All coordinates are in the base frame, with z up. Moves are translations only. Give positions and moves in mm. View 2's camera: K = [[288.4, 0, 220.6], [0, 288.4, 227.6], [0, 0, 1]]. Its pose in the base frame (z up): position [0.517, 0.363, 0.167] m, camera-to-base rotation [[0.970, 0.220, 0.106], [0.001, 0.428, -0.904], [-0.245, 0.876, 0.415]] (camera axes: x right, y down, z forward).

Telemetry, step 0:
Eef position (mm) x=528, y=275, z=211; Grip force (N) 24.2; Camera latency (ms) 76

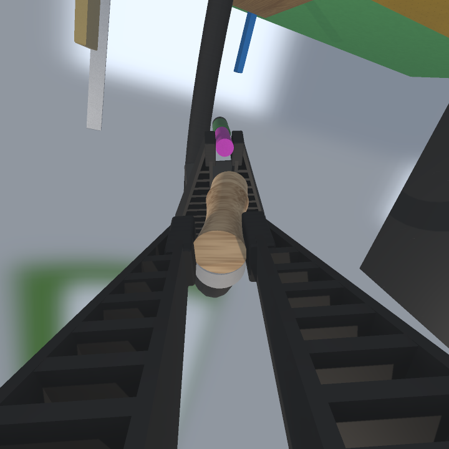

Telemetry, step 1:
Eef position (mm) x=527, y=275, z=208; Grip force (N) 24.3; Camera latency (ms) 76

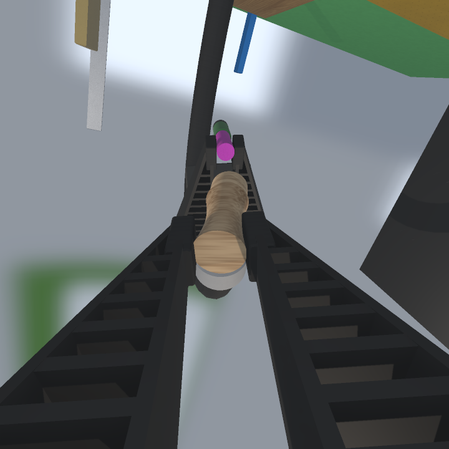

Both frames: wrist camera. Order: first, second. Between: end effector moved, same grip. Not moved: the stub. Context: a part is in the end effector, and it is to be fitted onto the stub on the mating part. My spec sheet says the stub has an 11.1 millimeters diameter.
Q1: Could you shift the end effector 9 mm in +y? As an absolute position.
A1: x=527, y=284, z=208

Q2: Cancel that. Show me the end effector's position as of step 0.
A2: x=528, y=275, z=211
